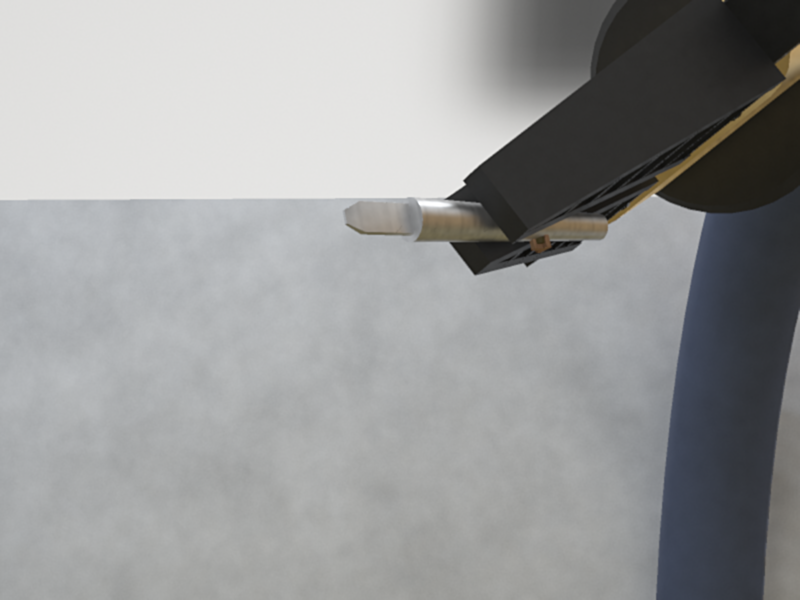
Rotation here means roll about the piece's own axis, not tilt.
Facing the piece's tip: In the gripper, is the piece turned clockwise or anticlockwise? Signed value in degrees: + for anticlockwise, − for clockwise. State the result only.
-12
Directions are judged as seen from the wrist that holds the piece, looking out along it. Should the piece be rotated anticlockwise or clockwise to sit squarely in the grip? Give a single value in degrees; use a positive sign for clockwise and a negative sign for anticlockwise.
+12
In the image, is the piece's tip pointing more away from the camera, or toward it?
Toward
